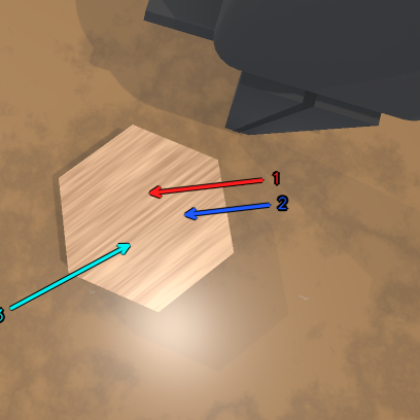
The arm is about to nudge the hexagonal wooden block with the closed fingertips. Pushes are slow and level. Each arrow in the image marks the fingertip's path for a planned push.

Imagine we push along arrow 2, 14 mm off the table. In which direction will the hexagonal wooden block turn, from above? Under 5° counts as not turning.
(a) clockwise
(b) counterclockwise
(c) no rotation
c
